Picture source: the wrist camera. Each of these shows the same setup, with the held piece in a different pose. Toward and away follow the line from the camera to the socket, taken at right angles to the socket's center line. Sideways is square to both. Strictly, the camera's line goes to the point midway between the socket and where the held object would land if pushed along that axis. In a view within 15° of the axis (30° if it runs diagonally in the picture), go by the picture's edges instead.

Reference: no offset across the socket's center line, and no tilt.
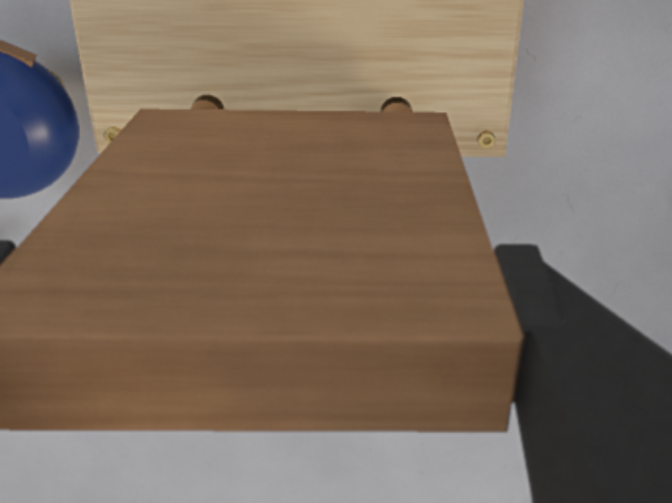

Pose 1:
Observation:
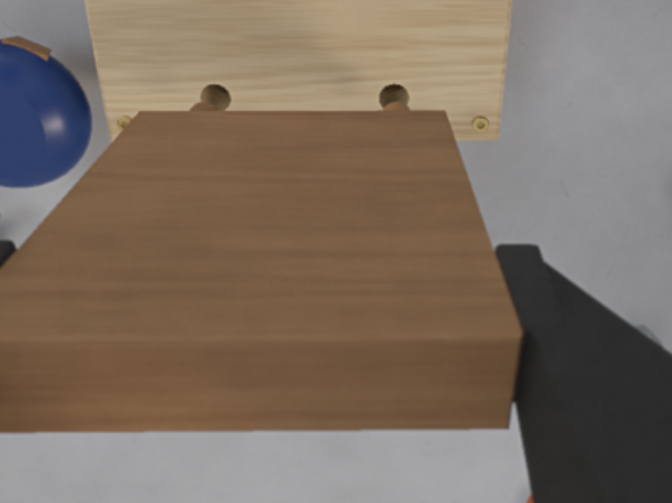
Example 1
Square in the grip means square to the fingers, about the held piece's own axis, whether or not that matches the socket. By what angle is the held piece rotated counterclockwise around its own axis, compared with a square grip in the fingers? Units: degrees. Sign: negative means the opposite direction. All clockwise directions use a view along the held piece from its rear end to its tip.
+1

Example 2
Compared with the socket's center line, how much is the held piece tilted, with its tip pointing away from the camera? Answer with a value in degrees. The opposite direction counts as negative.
0

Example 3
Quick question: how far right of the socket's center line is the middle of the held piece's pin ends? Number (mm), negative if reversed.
0.0

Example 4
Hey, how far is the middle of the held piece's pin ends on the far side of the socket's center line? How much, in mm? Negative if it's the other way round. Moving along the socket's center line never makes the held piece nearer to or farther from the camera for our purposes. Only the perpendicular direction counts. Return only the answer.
0.0

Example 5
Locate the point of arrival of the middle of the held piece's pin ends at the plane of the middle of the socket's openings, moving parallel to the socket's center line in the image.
(304, 98)

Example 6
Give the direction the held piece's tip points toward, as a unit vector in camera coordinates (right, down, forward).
[-0.01, -0.41, 0.91]

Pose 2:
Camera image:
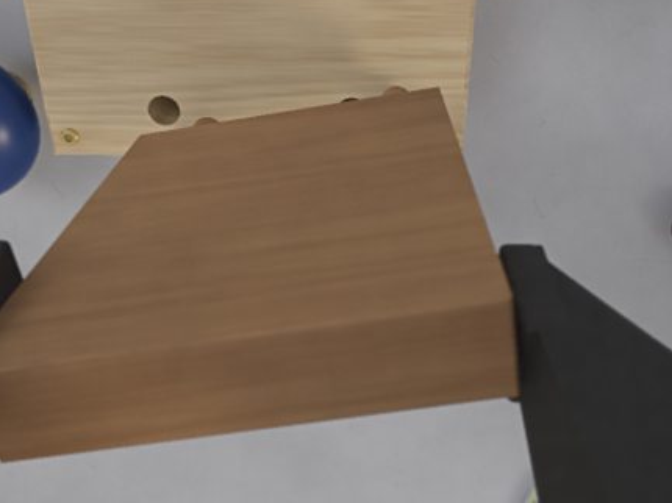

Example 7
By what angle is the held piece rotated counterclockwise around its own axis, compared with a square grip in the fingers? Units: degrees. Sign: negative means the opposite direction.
+11

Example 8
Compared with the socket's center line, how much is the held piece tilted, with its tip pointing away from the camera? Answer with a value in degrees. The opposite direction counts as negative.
-1

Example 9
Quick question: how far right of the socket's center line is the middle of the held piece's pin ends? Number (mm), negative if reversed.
+9.7

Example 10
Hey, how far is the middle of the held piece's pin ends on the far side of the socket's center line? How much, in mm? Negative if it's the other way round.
-4.0

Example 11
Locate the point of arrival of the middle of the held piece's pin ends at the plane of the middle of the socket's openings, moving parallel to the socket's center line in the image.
(302, 110)

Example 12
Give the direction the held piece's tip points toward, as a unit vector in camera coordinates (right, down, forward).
[-0.01, -0.41, 0.91]

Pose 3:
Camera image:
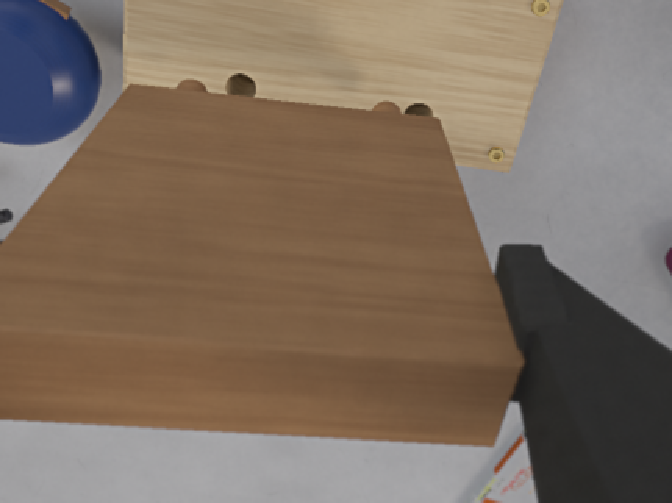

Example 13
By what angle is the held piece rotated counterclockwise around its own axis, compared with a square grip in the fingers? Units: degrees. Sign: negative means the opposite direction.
-7

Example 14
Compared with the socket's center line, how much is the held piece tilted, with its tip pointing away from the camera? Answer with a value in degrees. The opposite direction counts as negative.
-2

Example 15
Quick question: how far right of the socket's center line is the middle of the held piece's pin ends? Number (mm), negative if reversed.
-9.3

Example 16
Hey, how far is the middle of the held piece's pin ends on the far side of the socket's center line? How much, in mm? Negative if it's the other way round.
-2.0

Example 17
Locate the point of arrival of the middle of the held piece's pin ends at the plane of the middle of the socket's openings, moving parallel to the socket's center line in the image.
(294, 88)

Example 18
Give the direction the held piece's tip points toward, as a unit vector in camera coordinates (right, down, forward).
[-0.04, -0.45, 0.89]

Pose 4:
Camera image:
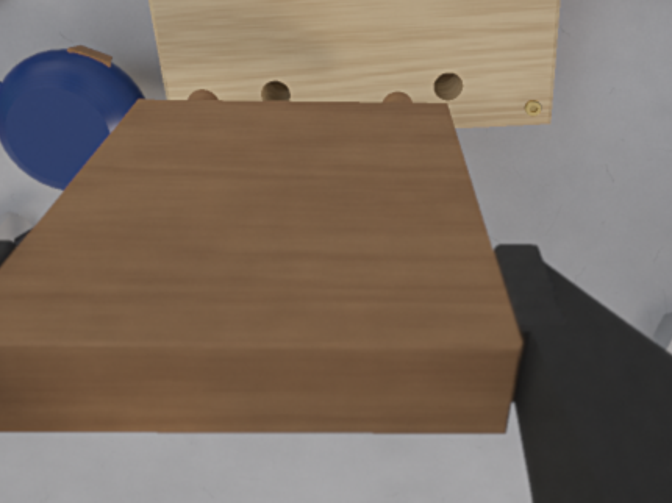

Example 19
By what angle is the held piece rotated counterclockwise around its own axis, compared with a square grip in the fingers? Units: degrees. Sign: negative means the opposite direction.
0

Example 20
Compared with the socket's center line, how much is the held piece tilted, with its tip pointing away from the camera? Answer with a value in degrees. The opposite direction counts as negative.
-4

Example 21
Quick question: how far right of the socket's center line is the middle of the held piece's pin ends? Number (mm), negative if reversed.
-14.1

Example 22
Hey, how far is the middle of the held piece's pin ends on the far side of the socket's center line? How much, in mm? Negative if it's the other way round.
-0.5

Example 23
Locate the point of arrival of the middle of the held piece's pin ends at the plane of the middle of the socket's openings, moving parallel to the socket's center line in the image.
(306, 81)

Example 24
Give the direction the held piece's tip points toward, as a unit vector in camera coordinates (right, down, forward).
[-0.01, -0.45, 0.89]

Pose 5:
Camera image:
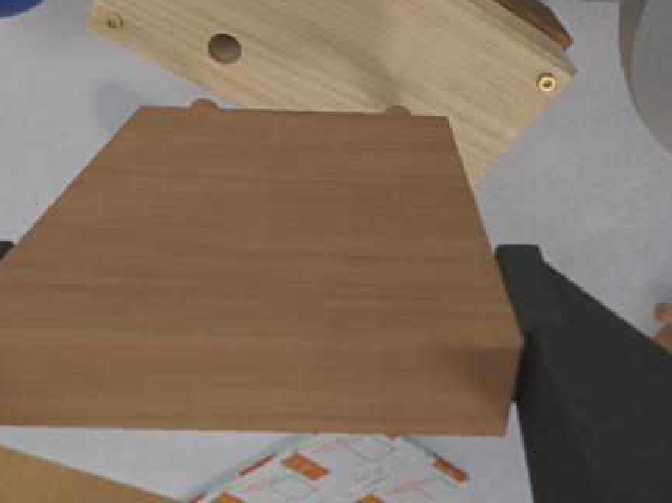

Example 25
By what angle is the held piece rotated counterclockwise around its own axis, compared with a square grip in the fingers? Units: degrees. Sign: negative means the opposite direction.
-1

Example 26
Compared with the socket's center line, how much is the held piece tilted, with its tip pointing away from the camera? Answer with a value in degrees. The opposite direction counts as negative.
+8

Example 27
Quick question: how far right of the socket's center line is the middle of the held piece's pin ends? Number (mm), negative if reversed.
-1.6

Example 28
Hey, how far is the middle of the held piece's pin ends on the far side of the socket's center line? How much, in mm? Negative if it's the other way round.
+3.6

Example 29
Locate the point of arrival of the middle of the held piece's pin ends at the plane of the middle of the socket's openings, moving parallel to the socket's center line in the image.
(302, 107)

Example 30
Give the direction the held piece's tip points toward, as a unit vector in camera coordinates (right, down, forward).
[-0.01, -0.41, 0.91]

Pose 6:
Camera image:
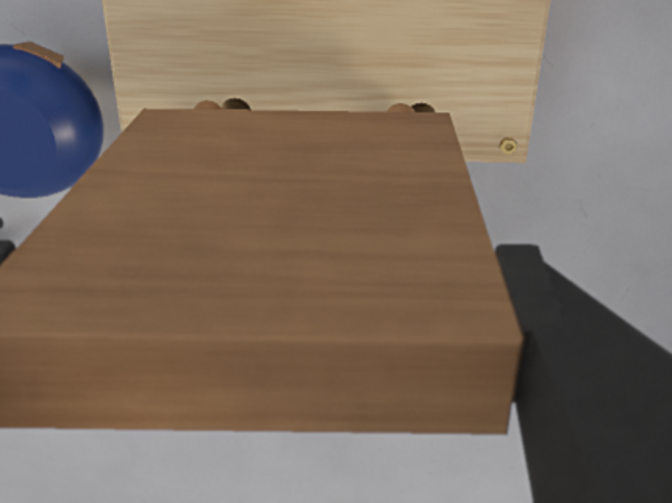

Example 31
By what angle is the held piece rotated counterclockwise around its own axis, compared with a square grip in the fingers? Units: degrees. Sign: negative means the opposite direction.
0

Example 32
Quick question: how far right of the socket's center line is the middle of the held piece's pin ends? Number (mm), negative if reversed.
-5.5

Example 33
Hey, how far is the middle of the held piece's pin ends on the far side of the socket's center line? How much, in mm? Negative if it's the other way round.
-0.8

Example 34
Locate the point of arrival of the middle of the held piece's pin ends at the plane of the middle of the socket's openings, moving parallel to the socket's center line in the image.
(306, 108)

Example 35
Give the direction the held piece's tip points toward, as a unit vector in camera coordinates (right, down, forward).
[0.00, -0.41, 0.91]

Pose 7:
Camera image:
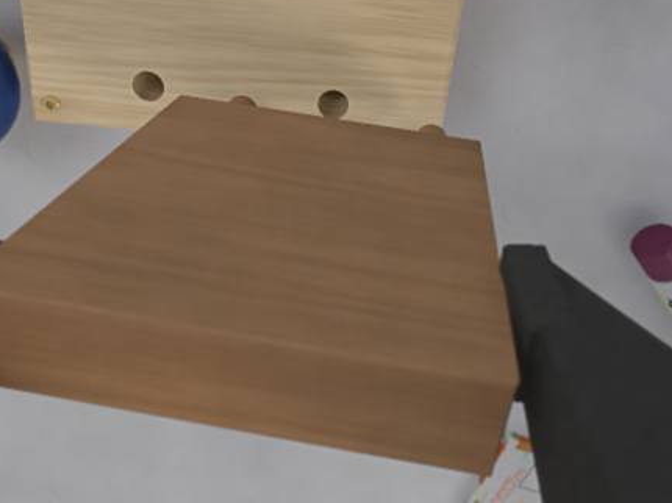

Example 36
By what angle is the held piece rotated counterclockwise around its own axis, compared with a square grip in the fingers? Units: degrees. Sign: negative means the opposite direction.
-6

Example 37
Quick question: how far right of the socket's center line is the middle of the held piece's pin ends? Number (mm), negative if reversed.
+23.1

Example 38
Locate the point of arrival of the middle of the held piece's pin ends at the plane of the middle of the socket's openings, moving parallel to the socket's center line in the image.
(337, 111)

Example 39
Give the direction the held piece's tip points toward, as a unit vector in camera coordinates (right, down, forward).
[0.11, -0.38, 0.92]
